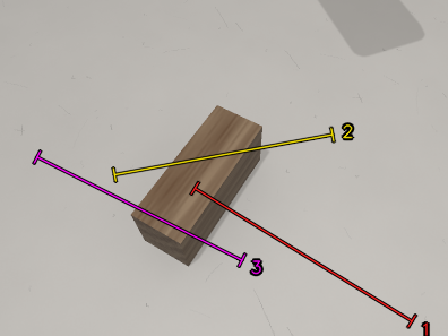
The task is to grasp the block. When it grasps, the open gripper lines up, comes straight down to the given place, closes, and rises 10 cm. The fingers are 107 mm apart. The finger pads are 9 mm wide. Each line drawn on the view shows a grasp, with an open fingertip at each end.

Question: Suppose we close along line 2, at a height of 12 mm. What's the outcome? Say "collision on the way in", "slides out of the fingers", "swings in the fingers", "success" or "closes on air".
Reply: success
